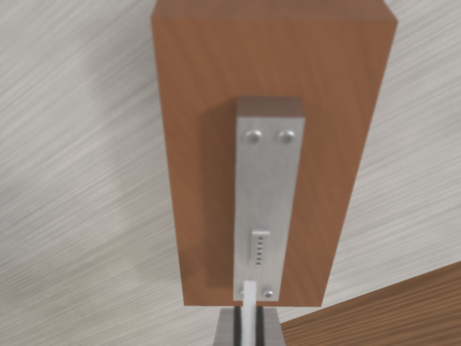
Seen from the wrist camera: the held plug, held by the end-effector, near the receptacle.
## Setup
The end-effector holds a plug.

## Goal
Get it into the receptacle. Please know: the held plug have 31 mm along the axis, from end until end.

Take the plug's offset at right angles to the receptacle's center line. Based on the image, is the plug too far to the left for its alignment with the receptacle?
Yes

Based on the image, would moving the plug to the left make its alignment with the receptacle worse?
Yes

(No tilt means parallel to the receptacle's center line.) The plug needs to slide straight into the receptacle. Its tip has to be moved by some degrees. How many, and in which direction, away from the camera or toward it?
8.6 degrees, away from the camera.

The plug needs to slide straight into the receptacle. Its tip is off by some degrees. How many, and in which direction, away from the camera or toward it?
8.6 degrees, toward the camera.

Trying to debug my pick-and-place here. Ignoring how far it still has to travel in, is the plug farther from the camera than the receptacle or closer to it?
Farther

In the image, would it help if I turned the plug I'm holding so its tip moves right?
No
